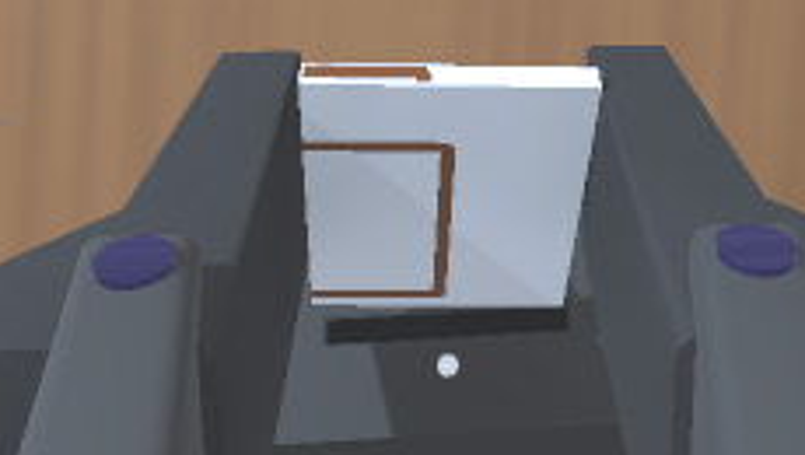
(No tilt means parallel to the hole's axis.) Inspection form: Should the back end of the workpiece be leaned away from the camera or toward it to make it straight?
The back end should be leaned 4° toward the camera.

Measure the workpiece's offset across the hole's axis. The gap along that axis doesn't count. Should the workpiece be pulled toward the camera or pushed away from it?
pushed

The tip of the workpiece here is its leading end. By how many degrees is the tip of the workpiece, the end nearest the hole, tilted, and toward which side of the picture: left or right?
6° to the left

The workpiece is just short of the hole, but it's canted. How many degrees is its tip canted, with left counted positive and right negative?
+6°
